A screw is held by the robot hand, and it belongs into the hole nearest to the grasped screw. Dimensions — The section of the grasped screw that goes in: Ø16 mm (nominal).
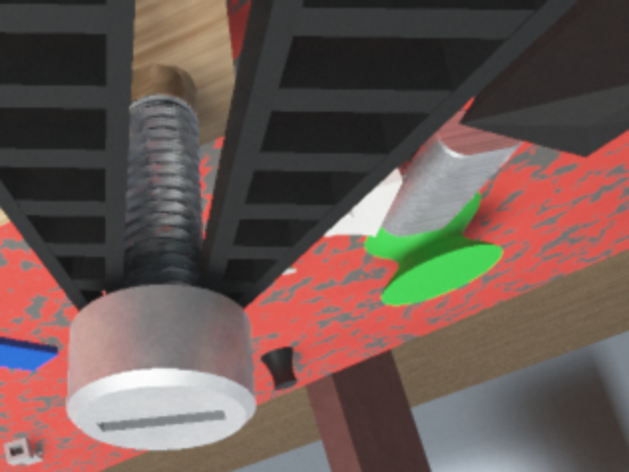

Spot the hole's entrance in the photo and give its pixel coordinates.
(144, 108)
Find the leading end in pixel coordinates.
(157, 126)
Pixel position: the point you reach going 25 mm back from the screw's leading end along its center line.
(158, 237)
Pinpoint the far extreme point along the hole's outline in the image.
(152, 136)
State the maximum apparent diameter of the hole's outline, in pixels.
89
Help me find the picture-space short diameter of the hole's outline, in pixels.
60
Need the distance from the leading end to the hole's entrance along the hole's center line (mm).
8.9
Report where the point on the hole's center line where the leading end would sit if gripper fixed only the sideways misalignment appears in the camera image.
(154, 146)
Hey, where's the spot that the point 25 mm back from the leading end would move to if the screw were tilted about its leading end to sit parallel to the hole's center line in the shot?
(189, 243)
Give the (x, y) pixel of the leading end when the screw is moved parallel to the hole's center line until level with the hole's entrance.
(146, 87)
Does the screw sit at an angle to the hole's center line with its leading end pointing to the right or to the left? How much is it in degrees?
11 degrees right
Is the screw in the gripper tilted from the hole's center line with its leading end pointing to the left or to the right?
Right
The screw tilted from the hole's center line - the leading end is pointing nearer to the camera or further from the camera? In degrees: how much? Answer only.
9 degrees further
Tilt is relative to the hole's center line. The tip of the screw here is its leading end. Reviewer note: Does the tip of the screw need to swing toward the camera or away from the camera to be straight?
The tip needs to swing 9° toward the camera.
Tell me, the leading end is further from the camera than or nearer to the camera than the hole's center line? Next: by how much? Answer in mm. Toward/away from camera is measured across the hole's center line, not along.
5.1 mm nearer
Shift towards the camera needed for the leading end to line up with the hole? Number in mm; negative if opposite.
-5.1
